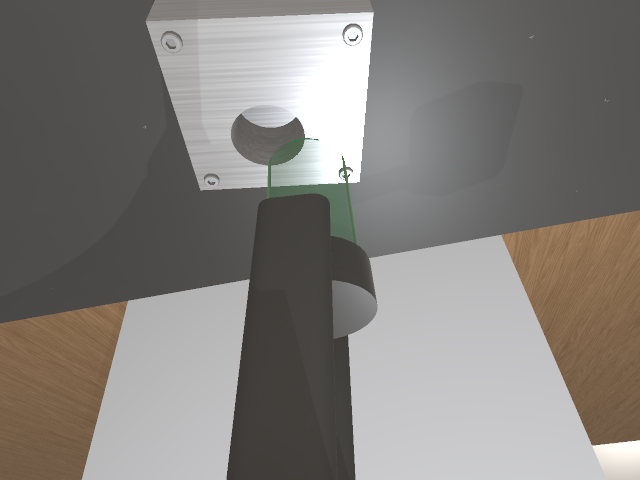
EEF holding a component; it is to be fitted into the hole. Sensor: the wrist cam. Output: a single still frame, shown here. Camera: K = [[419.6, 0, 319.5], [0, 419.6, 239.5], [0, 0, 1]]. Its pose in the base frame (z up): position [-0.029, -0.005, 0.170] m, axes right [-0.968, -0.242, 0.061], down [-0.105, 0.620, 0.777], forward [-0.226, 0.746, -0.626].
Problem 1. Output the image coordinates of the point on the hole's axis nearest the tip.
(267, 174)

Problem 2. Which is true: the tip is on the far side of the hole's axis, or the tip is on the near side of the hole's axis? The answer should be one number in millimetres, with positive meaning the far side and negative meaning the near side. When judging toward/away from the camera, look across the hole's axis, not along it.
-3

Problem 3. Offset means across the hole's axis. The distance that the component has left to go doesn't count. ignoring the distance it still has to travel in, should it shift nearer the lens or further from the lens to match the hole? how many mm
further from the lens, 3 mm

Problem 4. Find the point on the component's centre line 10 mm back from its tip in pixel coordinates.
(308, 190)

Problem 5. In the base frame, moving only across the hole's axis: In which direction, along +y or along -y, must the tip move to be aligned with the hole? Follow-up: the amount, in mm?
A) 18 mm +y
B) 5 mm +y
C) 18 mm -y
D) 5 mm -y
B

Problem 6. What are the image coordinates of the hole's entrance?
(268, 137)

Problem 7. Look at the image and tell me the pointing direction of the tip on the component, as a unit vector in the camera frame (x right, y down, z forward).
[-0.06, -0.78, 0.63]

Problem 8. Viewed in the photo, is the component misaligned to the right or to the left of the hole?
Right

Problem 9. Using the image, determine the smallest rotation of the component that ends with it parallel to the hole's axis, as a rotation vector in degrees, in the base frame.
[0, 0, 0]

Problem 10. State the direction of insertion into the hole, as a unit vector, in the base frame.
[0.00, 0.00, -1.00]

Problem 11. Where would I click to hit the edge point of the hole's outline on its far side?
(269, 165)

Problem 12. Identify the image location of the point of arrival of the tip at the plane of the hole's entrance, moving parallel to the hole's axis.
(304, 130)

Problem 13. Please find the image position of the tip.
(306, 167)

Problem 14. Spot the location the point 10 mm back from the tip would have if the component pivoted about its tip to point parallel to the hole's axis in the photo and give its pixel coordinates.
(308, 190)
